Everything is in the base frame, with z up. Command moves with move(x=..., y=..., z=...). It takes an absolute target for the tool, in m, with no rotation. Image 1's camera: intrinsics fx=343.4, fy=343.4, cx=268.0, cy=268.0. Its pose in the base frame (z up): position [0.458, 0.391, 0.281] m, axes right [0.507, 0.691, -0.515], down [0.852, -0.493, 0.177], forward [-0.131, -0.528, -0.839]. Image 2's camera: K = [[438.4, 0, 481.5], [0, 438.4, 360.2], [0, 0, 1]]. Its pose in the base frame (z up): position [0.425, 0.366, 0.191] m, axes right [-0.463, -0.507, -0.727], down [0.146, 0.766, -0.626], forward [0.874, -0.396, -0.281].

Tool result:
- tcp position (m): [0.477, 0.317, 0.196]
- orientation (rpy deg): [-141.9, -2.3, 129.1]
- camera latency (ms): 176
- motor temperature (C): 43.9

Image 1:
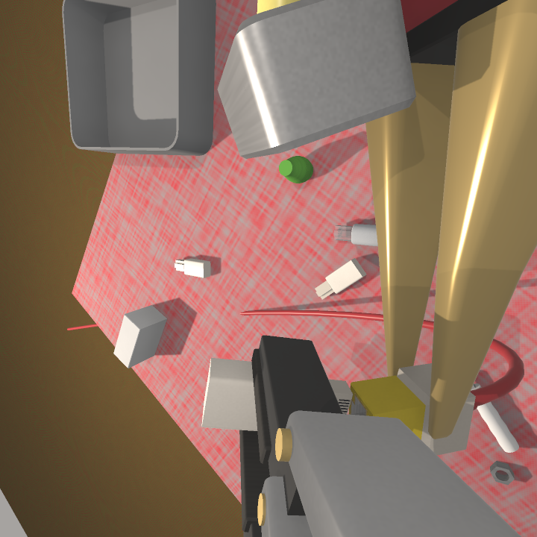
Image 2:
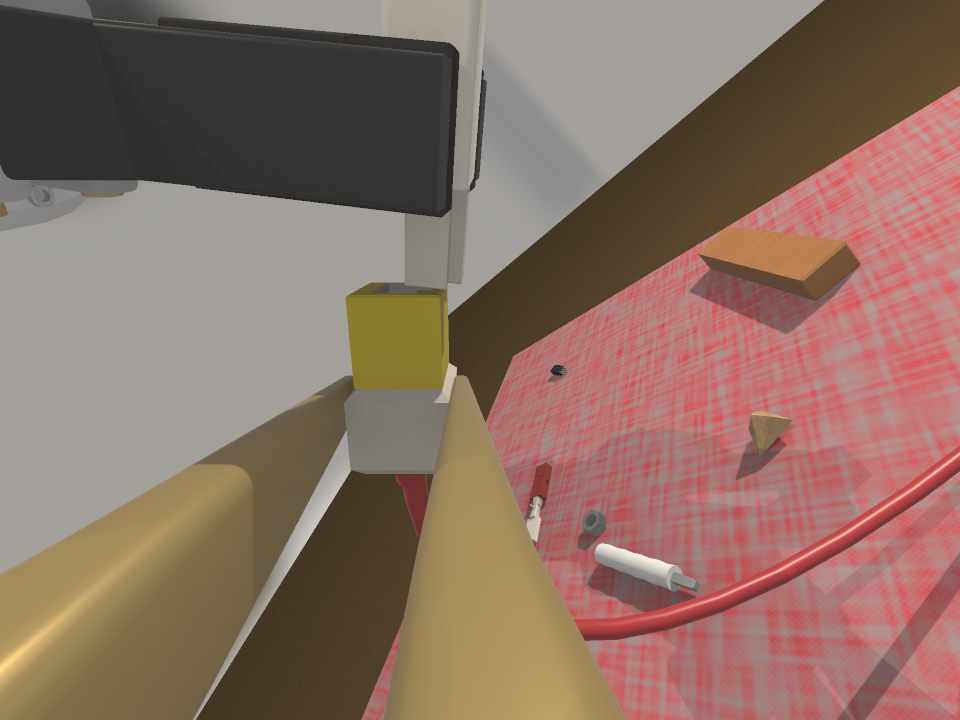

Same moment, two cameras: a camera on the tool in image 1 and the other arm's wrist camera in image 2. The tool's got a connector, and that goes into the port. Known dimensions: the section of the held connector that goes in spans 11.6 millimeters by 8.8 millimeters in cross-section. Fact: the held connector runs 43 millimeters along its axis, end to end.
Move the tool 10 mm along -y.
move(x=0.477, y=0.307, z=0.196)

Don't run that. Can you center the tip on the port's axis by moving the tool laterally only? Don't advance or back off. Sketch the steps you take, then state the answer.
Now at [0.477, 0.317, 0.196]
Move by [0.004, 0.001, 0.004]
x: 0.477 + 0.004 = 0.481
y: 0.317 + 0.001 = 0.318
z: 0.196 + 0.004 = 0.200
Final answer: move(x=0.481, y=0.318, z=0.200)
